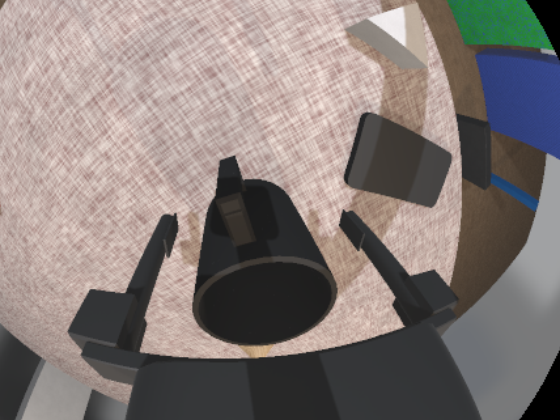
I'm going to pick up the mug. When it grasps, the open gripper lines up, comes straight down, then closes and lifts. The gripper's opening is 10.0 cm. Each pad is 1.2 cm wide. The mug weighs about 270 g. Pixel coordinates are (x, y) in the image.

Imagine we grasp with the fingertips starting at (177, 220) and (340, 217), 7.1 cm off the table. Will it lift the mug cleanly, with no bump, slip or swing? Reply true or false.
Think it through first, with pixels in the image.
Way in: clear.
The fingers overlap it by 3.3 cm from their tips.
Width at the pads: 4.1 cm
Once gripped, the pads press on it head-on.
Weight: about 270 g
Center of mass: (254, 244), 3.5 cm horizontally from the middle of where it's gripped
The pads can hold that.
Answer: true
